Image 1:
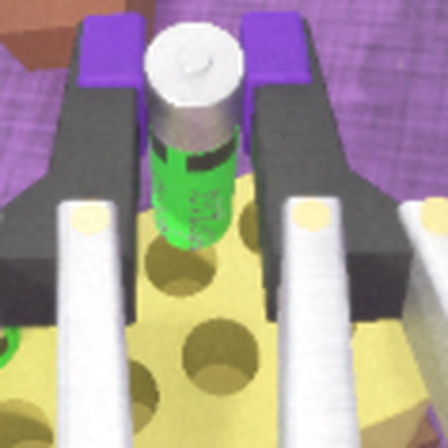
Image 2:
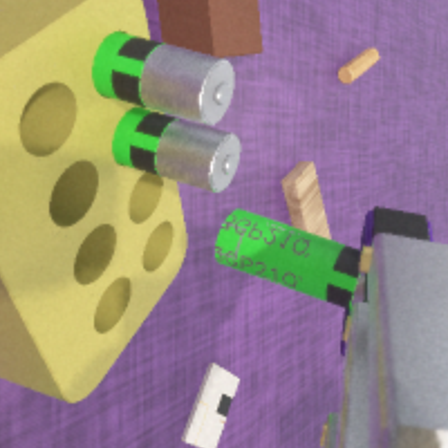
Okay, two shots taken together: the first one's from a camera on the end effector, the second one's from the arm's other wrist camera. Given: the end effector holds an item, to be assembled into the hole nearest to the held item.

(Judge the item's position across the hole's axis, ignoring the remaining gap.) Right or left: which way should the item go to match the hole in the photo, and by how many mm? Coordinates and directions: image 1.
Left, 3 mm
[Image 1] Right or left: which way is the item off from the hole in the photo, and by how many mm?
Right, 3 mm
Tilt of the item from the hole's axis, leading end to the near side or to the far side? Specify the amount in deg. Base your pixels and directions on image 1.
far side, 2.2°
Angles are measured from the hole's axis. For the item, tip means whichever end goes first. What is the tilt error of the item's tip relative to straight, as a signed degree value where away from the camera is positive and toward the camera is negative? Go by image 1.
+2.2°
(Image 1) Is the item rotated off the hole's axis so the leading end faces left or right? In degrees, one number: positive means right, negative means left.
-1.0
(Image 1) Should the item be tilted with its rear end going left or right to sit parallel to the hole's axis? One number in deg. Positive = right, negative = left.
-1.0
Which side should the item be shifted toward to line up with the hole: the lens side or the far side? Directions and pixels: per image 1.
the far side
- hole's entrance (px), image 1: [181, 261]
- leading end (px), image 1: [193, 213]
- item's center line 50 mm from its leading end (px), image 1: [194, 61]
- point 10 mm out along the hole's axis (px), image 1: [179, 239]
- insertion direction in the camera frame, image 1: [0.02, 0.62, 0.78]
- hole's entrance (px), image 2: [146, 196]
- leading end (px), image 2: [228, 235]
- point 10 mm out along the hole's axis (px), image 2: [181, 206]
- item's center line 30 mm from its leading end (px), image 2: [338, 273]
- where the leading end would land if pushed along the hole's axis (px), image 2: [141, 208]
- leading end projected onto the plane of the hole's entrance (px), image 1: [194, 271]
